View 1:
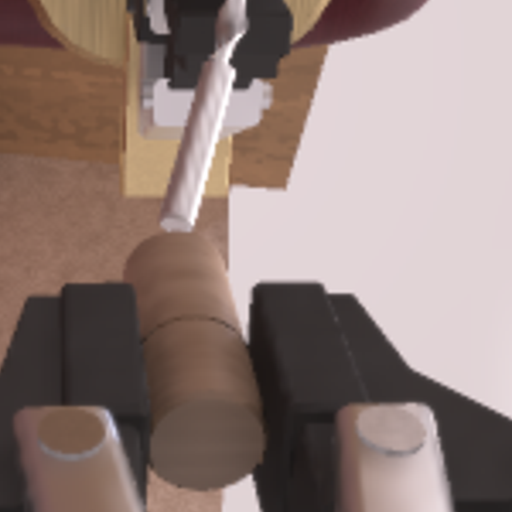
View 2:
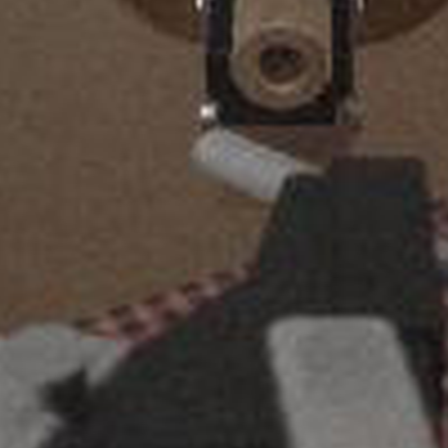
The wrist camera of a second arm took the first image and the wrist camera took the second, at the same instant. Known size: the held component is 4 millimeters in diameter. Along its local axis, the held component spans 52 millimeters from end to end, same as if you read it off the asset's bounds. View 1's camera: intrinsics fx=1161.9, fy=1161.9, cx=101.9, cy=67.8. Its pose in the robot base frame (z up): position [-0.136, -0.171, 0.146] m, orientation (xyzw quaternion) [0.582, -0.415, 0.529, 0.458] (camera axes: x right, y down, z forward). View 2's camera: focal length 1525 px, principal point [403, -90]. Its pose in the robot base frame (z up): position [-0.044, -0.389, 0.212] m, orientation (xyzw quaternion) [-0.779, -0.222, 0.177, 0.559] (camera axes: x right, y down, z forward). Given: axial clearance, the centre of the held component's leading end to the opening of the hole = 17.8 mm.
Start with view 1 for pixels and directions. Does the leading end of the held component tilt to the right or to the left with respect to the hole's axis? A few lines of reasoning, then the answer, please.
Leading end at [174, 226]
30 mm back along its center line: [230, 27]
If it were straight, that would be at [150, 112]
The difference has a component of 92.2 px to the right
At about 7.65 px/mm, that's 92.2 / 7.65 = 12.1 mm
Its back end leans asin(12.1 / 30) = 24° that way, so its leading end points to the left
Answer: left

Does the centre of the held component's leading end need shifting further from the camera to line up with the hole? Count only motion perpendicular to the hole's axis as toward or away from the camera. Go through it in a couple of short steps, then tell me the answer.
View 1: leading end at [174, 226], hole at [173, 273]
View 2: leading end at [214, 151], hole at [281, 68]
Let g be the gap along the axis, d the offset away from view 1's camera, and s the offset to the right in view 1
s ≈ 1.1 mm
In view 1 it looks 5.0 mm out along the axis: 0.55 g - 0.83 d + 0.01 s = 5.0
In view 2 it looks -5.5 mm across the axis (right is positive): -0.98 d + 0.2 s = -5.5
Solving: g = 17.9 mm, d = 5.8 mm
Answer: no

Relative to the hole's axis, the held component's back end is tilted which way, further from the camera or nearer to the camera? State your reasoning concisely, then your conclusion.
Leading end at [174, 226]
30 mm back along its center line: [230, 27]
If it were straight, that would be at [150, 112]
The difference has a component of 84.1 px nearer to the camera
At about 6.98 px/mm, that's 84.1 / 6.98 = 12.0 mm
Its back end leans asin(12.0 / 30) = 24° that way, so its leading end points further from the camera
Answer: nearer
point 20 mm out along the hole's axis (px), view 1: [154, 174]
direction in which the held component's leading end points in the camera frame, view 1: [-0.27, 0.76, -0.59]
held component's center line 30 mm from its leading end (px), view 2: [405, 237]
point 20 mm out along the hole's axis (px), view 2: [278, 188]
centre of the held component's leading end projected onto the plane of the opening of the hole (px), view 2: [224, 47]
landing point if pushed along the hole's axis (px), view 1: [194, 320]
